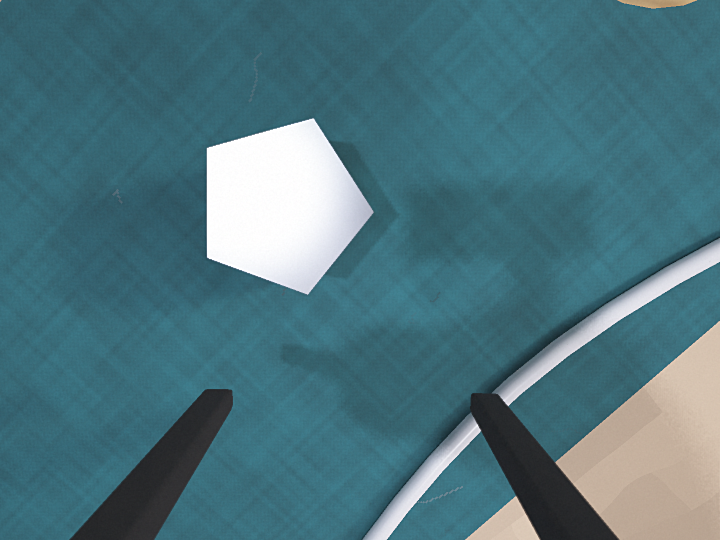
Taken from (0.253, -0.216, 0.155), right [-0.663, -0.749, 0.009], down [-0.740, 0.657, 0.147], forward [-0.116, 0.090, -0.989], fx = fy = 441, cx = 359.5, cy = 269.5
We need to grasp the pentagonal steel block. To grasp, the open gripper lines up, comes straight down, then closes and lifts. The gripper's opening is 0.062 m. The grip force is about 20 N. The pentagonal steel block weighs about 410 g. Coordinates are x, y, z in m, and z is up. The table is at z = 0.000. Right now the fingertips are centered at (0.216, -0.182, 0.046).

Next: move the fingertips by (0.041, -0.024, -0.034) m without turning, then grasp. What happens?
It's held firmly, and lifts cleanly.

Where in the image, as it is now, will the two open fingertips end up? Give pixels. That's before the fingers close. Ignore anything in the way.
(226, 215) and (419, 219)

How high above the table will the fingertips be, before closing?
0.012 m

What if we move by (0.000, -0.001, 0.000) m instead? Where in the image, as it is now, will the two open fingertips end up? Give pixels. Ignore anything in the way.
(236, 394) and (474, 398)

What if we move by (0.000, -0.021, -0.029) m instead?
(305, 316) and (498, 320)

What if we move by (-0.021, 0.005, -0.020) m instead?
(287, 427) and (485, 430)

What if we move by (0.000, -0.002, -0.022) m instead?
(257, 363) and (457, 366)

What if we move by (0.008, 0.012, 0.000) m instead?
(177, 407) and (415, 411)

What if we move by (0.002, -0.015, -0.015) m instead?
(279, 336) and (492, 340)
